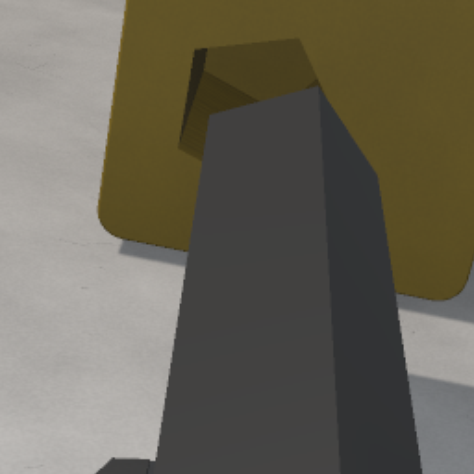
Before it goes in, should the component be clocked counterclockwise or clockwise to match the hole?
clockwise
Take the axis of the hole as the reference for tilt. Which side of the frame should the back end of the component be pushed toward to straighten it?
Left
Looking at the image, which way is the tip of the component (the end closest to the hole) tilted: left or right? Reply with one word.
left
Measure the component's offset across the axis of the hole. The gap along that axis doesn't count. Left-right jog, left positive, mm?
7 mm
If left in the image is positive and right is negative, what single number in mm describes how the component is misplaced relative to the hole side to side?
-7 mm
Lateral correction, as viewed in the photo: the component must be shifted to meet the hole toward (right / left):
Left
